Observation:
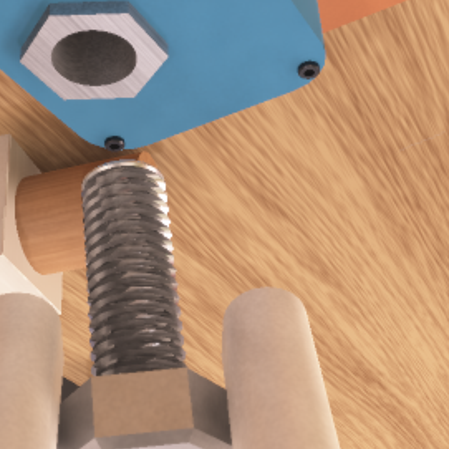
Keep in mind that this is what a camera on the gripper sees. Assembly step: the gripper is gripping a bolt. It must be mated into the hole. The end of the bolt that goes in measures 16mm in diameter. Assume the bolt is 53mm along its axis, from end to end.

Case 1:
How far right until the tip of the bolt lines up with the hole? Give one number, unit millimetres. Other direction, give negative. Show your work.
Tip at x=123, y=182, hole at x=94, y=59
Gap along the axis ≈ 30.0 mm
Pushed straight in, it lands at x=122, y=57
Its miss has a component of 28.1 px right
Scale that way ≈ 4.95 px/mm
Offset = 28.1 / 4.95 = 5.7 mm
So: -5.7
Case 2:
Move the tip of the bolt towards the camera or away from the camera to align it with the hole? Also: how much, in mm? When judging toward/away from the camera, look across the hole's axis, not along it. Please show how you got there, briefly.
Tip at x=123, y=182, hole at x=94, y=59
Gap along the axis ≈ 30.0 mm
Pushed straight in, it lands at x=122, y=57
Its miss has a component of 1.9 px towards the camera
Scale that way ≈ 3.22 px/mm
Offset = 1.9 / 3.22 = 0.6 mm
So: 0.6 mm away
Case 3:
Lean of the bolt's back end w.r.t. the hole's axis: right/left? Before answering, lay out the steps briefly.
Tip at x=123, y=182
30 mm back along its center line: x=136, y=331
If it were straight, that would be at x=123, y=332
The difference has a component of 12.1 px right
At about 5.96 px/mm, that's 12.1 / 5.96 = 2.0 mm
Its back end leans asin(2.0 / 30) = 4° that way, so its tip points left
So: Right
